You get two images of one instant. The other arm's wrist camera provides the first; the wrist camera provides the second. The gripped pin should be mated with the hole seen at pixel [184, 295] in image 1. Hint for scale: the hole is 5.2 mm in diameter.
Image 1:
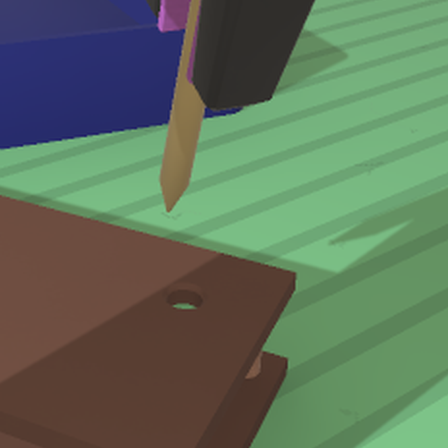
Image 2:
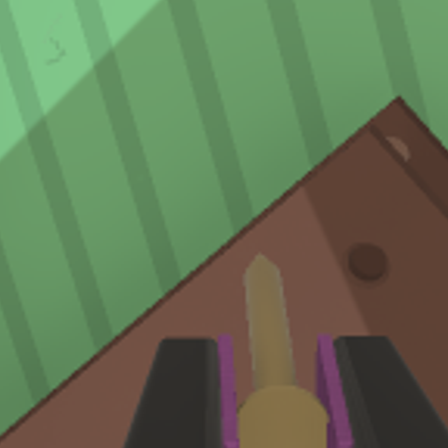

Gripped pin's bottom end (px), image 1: [168, 210]
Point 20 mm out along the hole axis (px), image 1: [191, 173]
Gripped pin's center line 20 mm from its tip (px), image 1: [186, 117]
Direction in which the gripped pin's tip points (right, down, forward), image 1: [-0.10, 0.76, 0.65]
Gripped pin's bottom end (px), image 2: [259, 256]
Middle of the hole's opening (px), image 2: [365, 265]
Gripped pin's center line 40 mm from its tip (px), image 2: [277, 404]
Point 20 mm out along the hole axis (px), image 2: [327, 322]
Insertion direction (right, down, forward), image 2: [0.35, -0.34, 0.88]
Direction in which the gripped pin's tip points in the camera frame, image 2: [0.01, -0.39, 0.92]
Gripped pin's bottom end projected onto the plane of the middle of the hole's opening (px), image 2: [274, 238]
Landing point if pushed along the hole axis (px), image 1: [166, 249]
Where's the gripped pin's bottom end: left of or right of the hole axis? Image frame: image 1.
Left
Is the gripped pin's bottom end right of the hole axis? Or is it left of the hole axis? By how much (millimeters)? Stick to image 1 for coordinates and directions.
Left, 3.1 mm
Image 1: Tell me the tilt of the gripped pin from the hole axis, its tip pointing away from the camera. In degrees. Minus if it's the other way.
+19.1
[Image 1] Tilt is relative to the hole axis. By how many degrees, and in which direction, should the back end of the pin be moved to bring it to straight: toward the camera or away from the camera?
19.1°, away from the camera
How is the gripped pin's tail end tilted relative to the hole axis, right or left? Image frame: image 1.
Right
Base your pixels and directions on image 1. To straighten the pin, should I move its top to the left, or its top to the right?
Top to the left
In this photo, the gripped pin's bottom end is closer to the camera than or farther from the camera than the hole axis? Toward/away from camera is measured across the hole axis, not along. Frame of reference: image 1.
Farther
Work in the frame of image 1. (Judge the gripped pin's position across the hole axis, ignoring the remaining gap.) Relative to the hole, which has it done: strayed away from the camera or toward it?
away
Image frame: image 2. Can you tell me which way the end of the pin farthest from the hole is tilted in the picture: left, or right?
Right
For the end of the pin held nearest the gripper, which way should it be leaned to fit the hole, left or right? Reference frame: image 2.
left
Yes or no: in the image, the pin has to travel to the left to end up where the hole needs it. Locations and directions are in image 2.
No
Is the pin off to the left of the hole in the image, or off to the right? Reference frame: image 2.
It's off to the left.
